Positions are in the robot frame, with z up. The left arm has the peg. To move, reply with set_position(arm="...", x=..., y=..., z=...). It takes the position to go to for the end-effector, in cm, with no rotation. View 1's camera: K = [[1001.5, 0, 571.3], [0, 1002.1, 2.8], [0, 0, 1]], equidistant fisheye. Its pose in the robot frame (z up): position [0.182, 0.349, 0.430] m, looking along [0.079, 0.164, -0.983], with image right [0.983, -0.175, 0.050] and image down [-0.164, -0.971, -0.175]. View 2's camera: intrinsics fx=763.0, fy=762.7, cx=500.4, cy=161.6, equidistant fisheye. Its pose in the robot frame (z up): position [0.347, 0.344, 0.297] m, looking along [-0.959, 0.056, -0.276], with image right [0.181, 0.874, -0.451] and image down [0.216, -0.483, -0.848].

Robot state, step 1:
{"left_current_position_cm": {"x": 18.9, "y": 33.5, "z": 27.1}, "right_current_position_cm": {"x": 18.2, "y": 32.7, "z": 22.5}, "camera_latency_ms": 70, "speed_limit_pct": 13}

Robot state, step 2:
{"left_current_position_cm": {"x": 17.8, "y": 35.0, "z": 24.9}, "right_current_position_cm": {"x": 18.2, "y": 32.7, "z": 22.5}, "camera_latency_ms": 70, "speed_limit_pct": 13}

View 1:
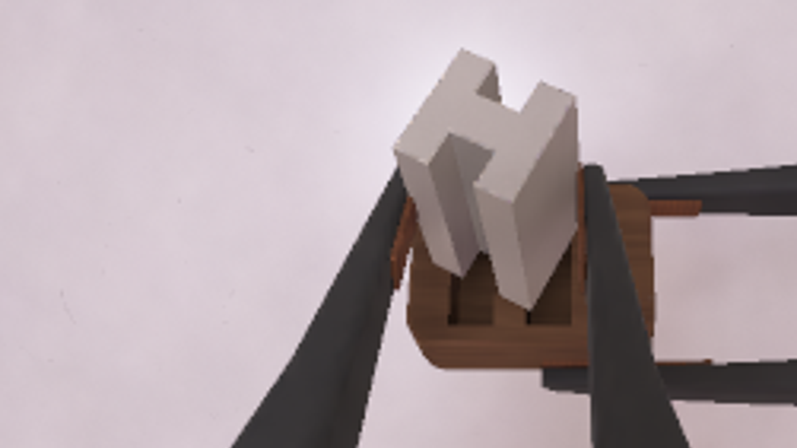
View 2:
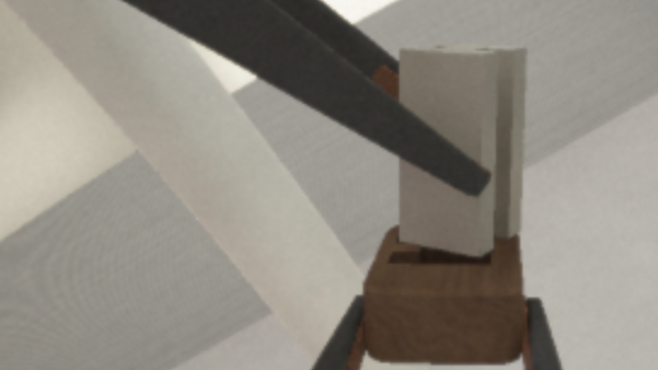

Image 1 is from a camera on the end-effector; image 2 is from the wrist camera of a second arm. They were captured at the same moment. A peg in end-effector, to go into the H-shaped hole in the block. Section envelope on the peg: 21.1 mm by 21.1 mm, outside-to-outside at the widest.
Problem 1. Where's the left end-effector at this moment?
{"x": 17.8, "y": 35.0, "z": 24.9}

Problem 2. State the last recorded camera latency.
70 ms
